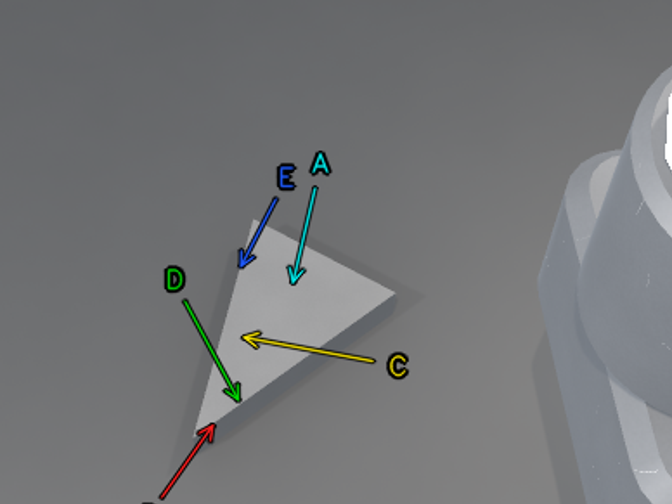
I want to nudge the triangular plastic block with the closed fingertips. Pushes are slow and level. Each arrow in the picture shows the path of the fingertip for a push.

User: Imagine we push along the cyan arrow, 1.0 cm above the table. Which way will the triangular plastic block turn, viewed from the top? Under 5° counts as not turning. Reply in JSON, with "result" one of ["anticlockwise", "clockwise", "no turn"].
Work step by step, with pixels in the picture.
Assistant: The push goes from [315, 187] to [293, 282].
In the picture, it goes mostly down.
The center of mass is at [282, 323].
The push's line passes through the center of mass.
Pushing down, through the center of mass, slides it with almost no turn.
Answer: {"result": "no turn"}
